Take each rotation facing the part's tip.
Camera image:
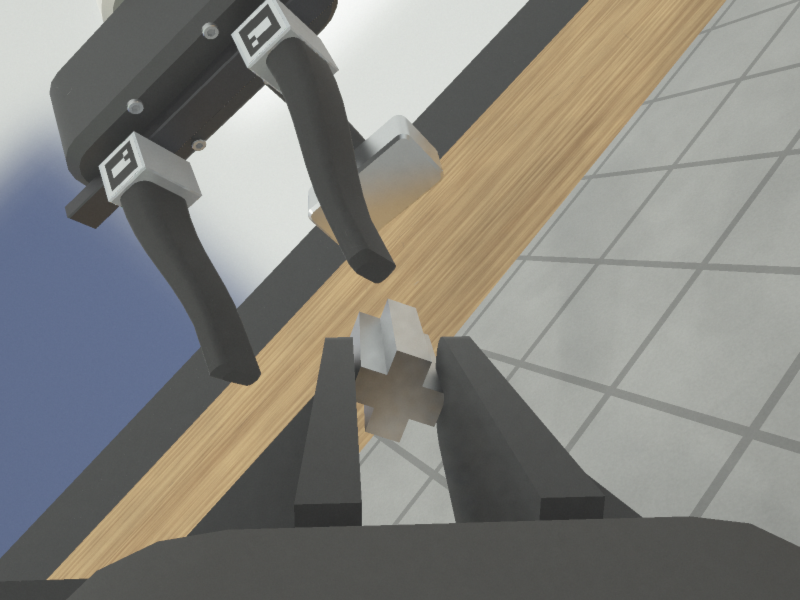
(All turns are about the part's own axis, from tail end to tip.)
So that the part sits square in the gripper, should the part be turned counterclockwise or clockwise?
Clockwise
